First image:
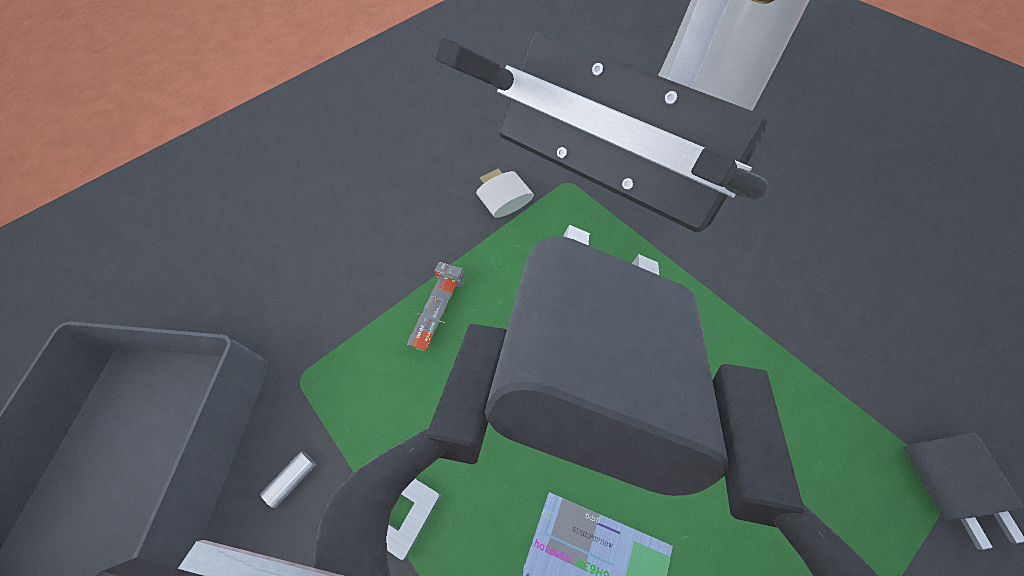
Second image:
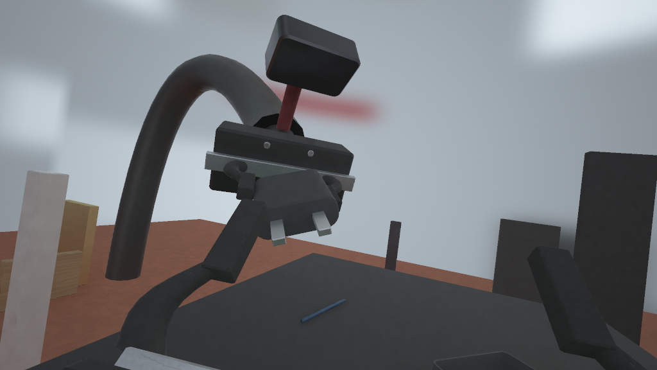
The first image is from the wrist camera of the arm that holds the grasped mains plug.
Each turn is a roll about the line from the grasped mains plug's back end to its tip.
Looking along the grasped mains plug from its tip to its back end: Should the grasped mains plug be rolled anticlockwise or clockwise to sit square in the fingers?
clockwise

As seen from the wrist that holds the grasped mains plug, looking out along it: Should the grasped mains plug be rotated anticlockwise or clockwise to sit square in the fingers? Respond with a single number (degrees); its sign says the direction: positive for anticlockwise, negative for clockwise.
20

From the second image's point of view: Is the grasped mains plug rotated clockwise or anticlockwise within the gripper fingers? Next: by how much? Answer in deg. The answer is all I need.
20° anticlockwise

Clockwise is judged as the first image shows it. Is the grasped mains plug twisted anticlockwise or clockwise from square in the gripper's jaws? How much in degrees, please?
20° clockwise
